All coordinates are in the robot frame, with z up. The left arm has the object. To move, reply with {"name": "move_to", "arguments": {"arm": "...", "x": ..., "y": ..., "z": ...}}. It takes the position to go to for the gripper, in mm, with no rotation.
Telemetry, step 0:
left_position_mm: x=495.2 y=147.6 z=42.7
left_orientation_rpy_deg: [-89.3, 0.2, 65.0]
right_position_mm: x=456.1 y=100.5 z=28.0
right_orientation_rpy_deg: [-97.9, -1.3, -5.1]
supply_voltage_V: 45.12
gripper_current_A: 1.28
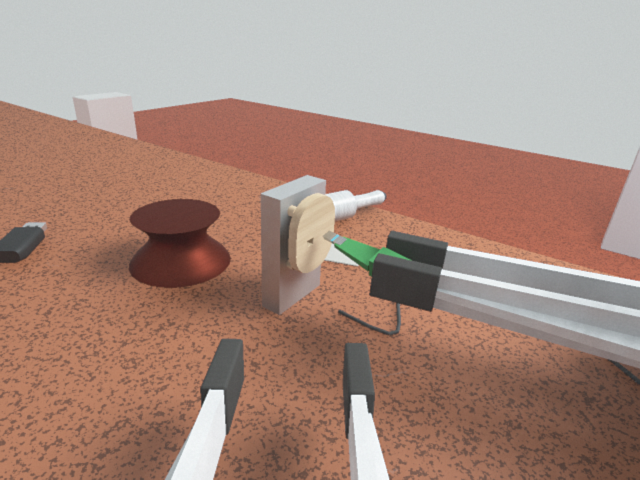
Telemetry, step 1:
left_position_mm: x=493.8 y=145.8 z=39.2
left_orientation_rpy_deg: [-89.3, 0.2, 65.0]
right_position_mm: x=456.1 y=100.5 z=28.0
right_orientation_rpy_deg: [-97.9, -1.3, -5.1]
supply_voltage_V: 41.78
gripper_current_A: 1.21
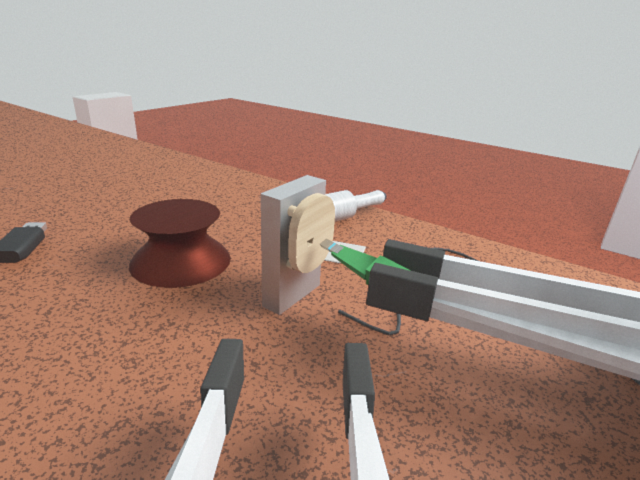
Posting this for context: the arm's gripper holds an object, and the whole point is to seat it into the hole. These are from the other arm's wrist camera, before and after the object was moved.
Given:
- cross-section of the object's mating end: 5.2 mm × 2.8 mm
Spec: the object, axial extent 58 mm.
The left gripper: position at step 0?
x=495.2 y=147.6 z=42.7
